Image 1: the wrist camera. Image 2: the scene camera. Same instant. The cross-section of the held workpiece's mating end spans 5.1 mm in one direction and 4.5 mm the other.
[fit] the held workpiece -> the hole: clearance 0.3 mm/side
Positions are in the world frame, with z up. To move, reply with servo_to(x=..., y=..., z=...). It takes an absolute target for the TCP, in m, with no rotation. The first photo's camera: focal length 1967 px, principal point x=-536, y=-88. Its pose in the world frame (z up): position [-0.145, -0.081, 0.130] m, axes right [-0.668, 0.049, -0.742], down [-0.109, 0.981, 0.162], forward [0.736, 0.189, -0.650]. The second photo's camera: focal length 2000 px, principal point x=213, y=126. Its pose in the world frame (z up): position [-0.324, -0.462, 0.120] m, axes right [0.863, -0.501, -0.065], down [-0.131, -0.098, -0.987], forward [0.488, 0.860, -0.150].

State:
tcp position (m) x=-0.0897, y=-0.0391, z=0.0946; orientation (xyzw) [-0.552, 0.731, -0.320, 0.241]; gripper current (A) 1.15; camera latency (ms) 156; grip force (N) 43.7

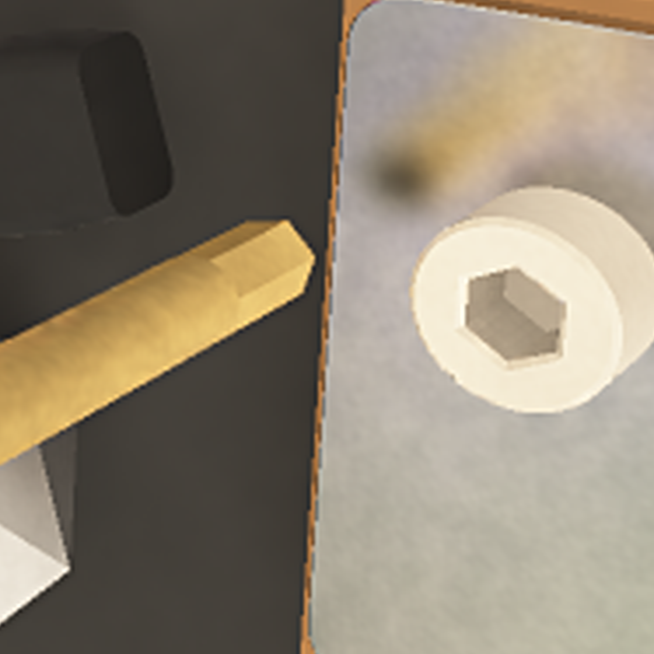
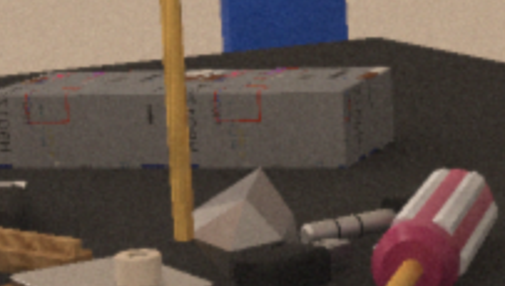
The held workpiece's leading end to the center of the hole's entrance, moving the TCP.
servo_to(x=-0.1026, y=-0.0382, z=0.0929)

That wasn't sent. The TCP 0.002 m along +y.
servo_to(x=-0.0897, y=-0.0371, z=0.0946)

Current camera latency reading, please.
156 ms
